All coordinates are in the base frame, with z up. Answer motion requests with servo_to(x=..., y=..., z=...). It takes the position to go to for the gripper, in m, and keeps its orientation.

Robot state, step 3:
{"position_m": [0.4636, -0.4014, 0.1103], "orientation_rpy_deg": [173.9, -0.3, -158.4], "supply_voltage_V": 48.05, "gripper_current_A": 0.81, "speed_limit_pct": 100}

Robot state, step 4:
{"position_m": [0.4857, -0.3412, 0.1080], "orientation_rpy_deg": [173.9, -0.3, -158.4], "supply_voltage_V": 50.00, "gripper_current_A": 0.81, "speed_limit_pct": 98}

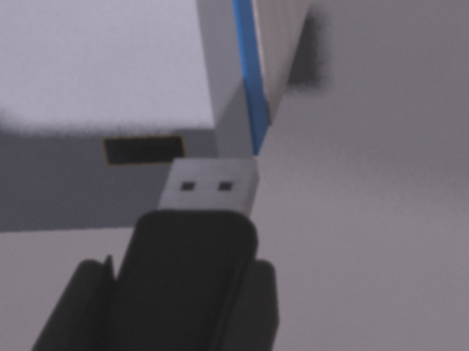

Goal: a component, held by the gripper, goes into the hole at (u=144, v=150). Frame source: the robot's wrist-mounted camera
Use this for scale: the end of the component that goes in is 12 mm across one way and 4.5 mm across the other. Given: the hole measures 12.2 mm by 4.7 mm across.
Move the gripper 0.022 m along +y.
servo_to(x=0.4857, y=-0.3192, z=0.1080)
